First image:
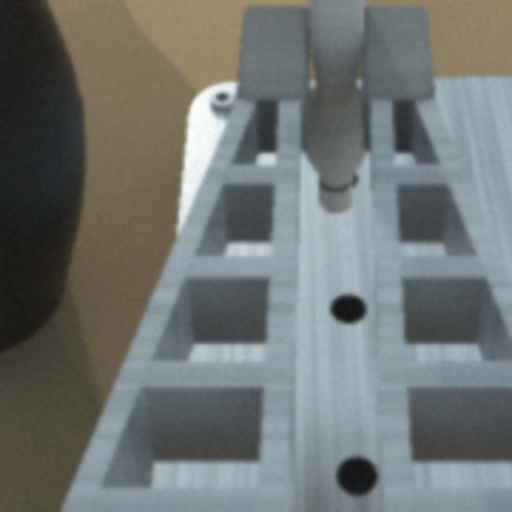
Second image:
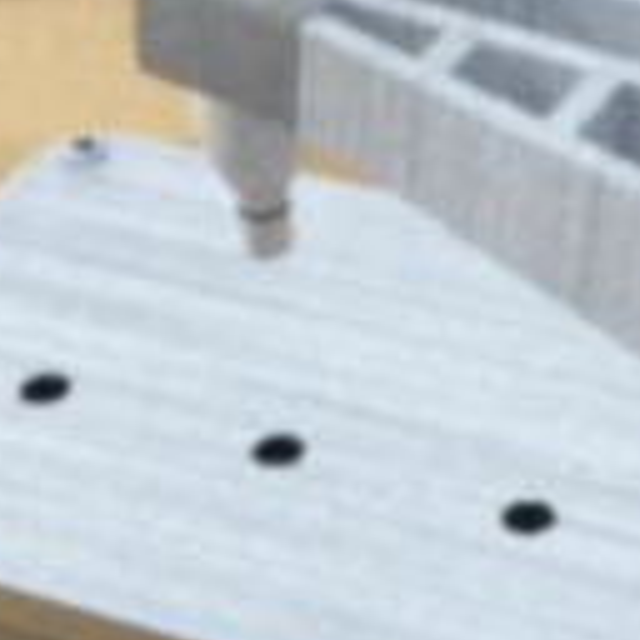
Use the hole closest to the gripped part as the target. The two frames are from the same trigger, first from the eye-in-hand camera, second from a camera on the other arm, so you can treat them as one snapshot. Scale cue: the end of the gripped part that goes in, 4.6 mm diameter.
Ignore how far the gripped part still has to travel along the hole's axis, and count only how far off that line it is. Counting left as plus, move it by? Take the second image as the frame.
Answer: 1 mm
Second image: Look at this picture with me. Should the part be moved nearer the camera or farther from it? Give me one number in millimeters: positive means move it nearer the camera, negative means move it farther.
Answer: -3 mm
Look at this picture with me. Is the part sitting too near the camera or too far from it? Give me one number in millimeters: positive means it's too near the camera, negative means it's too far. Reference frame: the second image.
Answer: +3 mm
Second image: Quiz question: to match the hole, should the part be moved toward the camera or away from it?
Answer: Away from it
